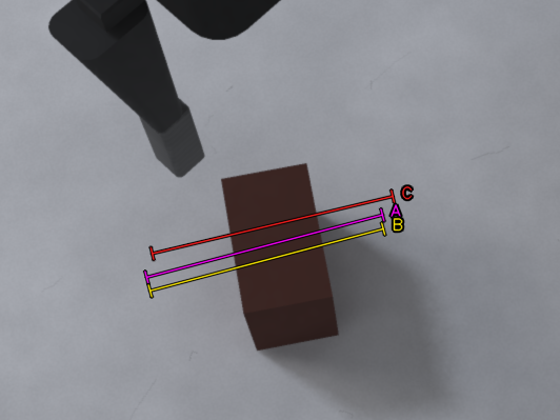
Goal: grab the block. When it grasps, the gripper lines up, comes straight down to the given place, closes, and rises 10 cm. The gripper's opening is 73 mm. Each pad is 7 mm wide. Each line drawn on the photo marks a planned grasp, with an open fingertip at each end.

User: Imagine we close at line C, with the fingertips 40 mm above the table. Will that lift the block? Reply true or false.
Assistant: false
